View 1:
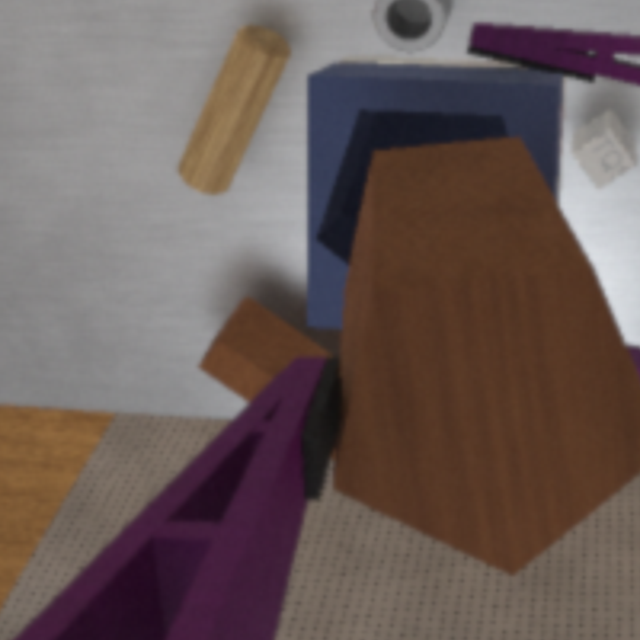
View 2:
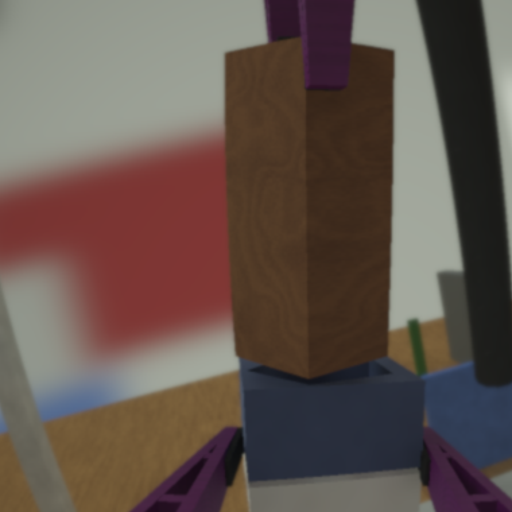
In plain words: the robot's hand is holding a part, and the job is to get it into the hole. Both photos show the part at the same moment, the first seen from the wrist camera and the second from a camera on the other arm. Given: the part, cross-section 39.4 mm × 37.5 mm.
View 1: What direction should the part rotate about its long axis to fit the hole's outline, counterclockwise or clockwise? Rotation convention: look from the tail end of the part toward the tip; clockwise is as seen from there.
Clockwise

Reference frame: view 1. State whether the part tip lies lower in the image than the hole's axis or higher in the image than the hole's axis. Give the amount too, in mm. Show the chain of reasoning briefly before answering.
Tip at (456, 240), hole at (428, 209)
Gap along the axis ≈ 6.8 mm
Pushed straight in, it lands at (460, 231)
Its miss has a component of 21.7 px down in the image
Scale that way ≈ 5.62 px/mm
Offset = 21.7 / 5.62 = 3.9 mm
So: Lower, 3.9 mm

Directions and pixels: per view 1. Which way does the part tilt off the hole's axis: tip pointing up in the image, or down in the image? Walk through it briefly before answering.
Tip at (456, 240)
50 mm back along its center line: (479, 342)
If it were straight, that would be at (410, 328)
The difference has a component of 14.3 px down in the image
At about 7.24 px/mm, that's 14.3 / 7.24 = 2.0 mm
Its tail end leans asin(2.0 / 50) = 2° that way, so its tip points up in the image
So: Up

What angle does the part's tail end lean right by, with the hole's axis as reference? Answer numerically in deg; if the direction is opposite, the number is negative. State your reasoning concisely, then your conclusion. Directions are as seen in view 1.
Tip at (456, 240)
50 mm back along its center line: (479, 342)
If it were straight, that would be at (410, 328)
The difference has a component of 67.7 px right
At about 7.53 px/mm, that's 67.7 / 7.53 = 9.0 mm
Its tail end leans asin(9.0 / 50) = 10° that way, so its tip points left
So: 10

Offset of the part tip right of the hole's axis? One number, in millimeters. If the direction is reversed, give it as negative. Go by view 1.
5.6

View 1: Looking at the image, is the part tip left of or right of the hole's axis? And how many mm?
Right, 5.6 mm

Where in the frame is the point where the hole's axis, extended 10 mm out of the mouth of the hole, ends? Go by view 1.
(419, 222)

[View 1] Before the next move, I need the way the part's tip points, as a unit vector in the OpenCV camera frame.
[-0.13, -0.26, 0.96]

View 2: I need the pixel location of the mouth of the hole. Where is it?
(321, 367)

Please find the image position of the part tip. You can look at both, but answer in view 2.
(312, 347)

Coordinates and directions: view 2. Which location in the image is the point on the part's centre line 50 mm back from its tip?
(310, 155)

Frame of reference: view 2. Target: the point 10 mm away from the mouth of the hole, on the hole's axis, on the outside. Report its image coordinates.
(321, 331)

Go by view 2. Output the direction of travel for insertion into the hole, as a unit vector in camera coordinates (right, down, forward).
[0.00, 0.98, 0.20]

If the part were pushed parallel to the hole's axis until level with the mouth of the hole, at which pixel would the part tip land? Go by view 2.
(312, 372)

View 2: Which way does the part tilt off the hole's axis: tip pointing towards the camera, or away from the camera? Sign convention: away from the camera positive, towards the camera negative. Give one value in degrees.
11

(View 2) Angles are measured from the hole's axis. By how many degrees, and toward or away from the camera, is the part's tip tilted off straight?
11 degrees, away from the camera.
